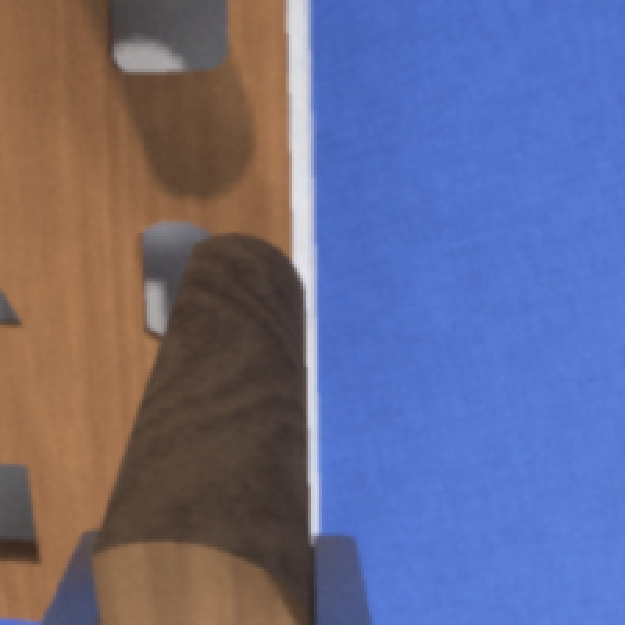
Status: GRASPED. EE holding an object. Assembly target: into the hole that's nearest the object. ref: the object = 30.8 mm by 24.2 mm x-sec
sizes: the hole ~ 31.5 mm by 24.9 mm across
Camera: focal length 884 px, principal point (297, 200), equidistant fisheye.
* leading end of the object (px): (235, 300)
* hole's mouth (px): (176, 283)
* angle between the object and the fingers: 0 deg
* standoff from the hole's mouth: 28.2 mm
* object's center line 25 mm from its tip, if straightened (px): (221, 332)
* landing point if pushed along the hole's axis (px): (247, 272)
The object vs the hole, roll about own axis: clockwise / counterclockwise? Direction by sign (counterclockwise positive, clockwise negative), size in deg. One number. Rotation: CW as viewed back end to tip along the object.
-1
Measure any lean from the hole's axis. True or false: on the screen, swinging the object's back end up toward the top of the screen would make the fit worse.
False
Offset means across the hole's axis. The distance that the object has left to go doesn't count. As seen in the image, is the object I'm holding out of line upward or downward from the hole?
upward
